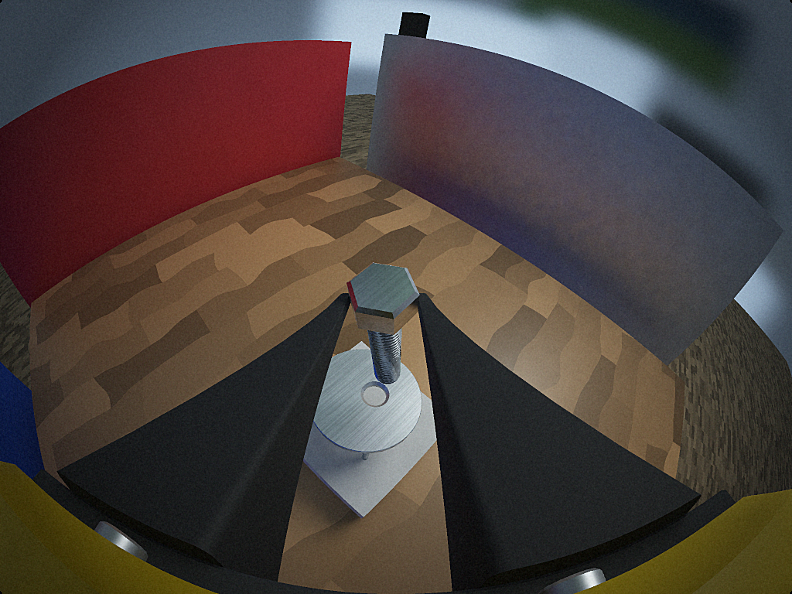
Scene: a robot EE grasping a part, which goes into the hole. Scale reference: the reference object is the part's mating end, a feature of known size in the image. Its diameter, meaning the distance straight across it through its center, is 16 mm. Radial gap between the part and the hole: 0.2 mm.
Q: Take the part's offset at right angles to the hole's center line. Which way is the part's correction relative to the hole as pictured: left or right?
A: Left

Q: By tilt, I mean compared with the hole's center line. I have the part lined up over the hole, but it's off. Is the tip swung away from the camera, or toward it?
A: Away from the camera.

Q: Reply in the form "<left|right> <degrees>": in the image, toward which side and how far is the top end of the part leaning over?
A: left 7

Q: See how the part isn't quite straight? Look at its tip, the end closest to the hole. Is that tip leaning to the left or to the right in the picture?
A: Right
